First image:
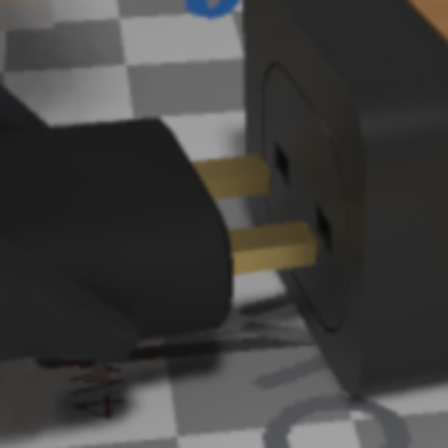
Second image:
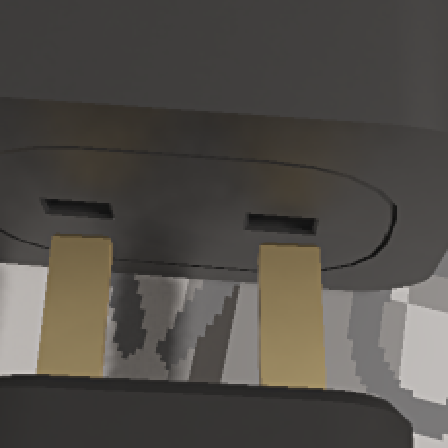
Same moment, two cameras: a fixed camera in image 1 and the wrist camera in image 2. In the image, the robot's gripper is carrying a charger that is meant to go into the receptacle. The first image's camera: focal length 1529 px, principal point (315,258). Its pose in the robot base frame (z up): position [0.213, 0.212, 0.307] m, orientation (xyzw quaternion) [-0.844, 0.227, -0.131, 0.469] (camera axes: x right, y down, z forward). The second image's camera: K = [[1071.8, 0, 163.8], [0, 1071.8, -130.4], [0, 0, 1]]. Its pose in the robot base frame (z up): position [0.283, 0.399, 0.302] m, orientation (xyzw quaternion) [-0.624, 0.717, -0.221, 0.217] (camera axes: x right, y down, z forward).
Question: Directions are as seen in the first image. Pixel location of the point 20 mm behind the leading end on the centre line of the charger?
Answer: (167,221)
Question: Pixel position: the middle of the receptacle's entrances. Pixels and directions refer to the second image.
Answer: (178,216)
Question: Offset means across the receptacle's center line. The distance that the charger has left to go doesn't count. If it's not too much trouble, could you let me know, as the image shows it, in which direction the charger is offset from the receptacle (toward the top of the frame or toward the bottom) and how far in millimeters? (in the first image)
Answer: Toward the bottom of the frame, 1.4 mm
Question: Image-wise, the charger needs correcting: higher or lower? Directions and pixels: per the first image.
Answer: Higher
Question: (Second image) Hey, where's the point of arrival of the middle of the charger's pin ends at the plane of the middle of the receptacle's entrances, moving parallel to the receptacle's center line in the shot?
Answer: (187,220)
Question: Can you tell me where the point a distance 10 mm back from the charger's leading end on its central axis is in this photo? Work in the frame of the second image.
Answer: (181,342)
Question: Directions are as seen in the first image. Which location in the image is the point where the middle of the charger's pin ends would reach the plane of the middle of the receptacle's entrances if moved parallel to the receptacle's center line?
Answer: (303,204)
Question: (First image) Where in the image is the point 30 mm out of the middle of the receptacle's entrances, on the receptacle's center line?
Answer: (117,223)
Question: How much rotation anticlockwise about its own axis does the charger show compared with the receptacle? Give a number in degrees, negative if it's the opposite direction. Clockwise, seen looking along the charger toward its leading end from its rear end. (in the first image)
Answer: -2
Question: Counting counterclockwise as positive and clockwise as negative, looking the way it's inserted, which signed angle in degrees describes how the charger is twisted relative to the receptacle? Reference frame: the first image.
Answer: -2°
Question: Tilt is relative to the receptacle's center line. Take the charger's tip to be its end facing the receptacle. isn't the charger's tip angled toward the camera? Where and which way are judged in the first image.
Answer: no
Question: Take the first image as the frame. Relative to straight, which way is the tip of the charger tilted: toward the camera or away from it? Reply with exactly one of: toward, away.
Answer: away
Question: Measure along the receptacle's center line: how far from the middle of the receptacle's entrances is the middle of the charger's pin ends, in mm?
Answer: 2.5 mm
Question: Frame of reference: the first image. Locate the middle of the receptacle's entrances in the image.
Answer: (301,195)
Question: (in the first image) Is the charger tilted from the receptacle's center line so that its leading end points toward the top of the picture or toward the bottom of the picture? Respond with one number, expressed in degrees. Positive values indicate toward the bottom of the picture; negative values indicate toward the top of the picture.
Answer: 2
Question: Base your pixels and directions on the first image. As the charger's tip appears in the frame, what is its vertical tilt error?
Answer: Tip tilted down
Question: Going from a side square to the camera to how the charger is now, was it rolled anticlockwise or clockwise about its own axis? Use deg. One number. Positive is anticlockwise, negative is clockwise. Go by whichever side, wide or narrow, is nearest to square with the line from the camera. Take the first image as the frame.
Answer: -32
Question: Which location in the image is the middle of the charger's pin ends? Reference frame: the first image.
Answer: (288,206)
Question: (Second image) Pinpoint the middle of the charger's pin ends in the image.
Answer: (185,244)
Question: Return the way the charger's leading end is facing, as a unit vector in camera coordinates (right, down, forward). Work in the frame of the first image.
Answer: [0.93, -0.12, 0.34]
